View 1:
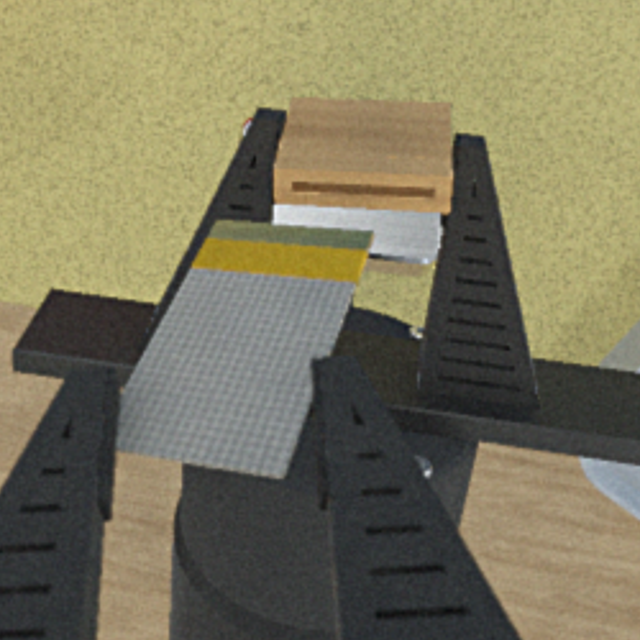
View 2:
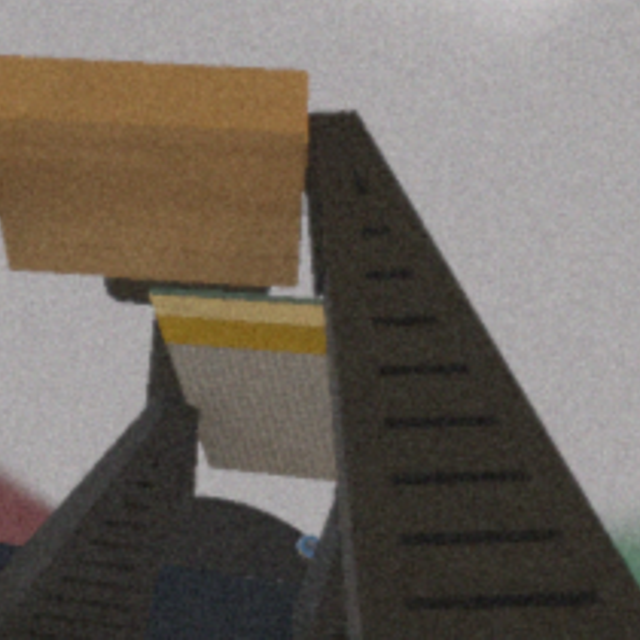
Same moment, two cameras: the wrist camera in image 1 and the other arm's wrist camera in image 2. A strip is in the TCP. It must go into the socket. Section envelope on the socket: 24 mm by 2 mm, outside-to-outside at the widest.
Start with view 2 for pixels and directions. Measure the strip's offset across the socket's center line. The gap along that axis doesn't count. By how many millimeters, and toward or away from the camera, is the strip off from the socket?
10.9 mm away from the camera.

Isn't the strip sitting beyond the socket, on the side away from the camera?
Yes

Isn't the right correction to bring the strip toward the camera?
Yes

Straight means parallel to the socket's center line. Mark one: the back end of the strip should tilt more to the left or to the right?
left

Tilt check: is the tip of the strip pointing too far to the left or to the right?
left

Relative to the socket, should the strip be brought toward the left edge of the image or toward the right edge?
It should be brought toward the left edge.

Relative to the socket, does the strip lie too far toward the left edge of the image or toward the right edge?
It lies too far toward the right edge.

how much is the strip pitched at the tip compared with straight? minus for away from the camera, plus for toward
-6°

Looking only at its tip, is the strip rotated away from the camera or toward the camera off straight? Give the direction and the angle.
Away from the camera, 6°

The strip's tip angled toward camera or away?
away
